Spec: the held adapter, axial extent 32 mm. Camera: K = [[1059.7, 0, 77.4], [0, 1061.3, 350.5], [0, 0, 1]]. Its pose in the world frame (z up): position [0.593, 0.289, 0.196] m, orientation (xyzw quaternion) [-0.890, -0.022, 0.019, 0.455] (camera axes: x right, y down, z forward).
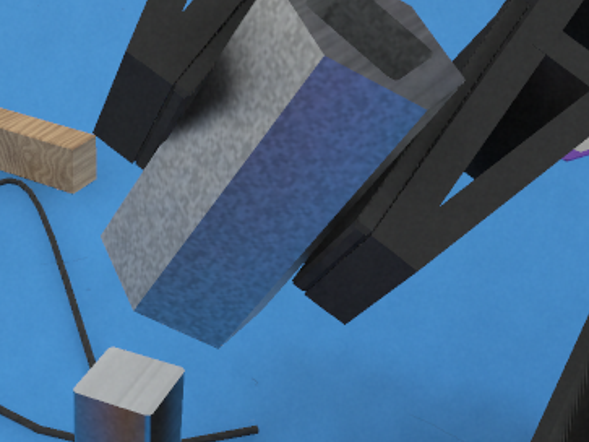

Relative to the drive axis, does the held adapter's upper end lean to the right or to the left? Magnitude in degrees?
27 degrees right
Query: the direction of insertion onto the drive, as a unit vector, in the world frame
[0.00, 0.00, -1.00]
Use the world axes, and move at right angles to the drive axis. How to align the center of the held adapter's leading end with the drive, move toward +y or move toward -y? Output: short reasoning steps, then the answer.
Move to the right ≈ -5.1 mm, along [1.00, -0.02, 0.00]
Move further from the camera ≈ -1.8 mm, along [0.02, 1.00, 0.00]
y: -5.1 × -0.02 + -1.8 × 1.0 = -1.7 mm
Answer: -y
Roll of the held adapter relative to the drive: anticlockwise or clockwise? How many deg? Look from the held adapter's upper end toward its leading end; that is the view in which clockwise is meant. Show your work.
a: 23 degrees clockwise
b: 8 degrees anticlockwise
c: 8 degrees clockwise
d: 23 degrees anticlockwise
Across its leading end, its midline runs from [124, 222] to [239, 331]
Matched to the drive, that would run from [119, 226] to [243, 326]
So it's rolled about 8° clockwise
Answer: c
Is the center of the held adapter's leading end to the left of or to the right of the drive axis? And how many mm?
5.1 mm right
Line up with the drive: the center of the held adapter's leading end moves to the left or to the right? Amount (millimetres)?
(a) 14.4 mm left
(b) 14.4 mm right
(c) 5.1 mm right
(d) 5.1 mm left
d
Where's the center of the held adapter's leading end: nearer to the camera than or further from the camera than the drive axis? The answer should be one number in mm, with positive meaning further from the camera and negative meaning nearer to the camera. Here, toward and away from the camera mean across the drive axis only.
1.8
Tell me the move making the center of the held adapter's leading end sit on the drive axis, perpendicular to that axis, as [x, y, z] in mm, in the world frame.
[-5.1, -1.7, 0.0]
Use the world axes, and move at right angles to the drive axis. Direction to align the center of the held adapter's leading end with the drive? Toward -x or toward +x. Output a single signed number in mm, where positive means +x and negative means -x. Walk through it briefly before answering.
Move to the right ≈ -5.1 mm, along [1.00, -0.02, 0.00]
Move further from the camera ≈ -1.8 mm, along [0.02, 1.00, 0.00]
x: -5.1 × 1.0 + -1.8 × 0.02 = -5.1 mm
Answer: -5.1
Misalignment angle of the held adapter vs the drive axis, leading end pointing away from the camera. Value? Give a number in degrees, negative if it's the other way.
12
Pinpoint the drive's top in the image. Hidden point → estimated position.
[129, 379]
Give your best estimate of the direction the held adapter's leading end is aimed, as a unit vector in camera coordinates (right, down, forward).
[-0.42, 0.58, 0.69]
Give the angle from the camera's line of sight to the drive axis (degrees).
53
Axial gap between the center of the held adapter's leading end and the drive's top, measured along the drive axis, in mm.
12.5 mm
